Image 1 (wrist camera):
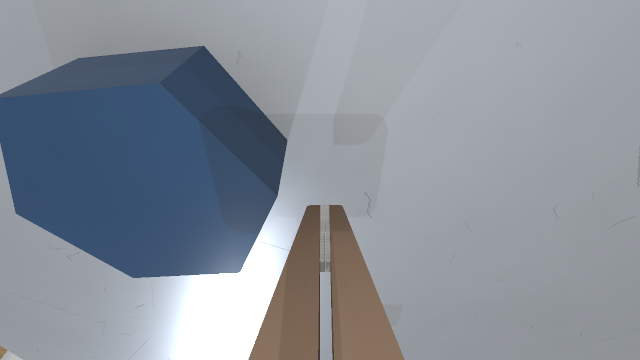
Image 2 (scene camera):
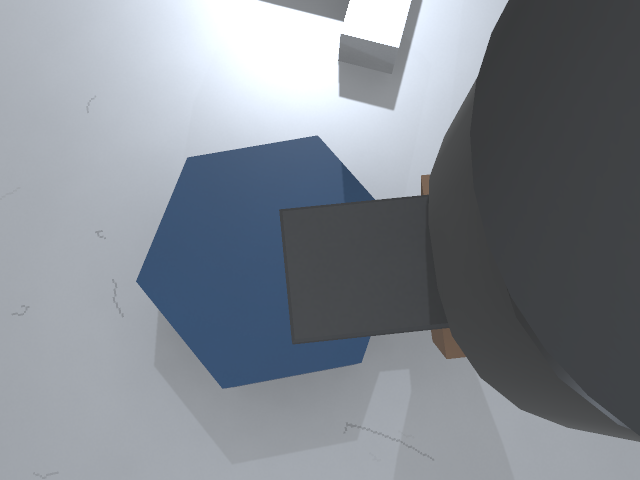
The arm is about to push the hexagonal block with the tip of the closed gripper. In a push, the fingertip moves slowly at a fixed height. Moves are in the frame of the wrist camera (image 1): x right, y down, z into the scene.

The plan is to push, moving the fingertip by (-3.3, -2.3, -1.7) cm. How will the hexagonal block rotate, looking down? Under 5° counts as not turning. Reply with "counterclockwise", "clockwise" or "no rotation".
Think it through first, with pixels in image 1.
The push goes from (324, 209) to (230, 149).
In image 1, it goes mostly left.
The center of mass is at (165, 173). Projected to the push's height, it's at (169, 167).
The push's line passes above the center of mass.
Pushing left, above the center of mass, turns it counterclockwise.
Answer: counterclockwise
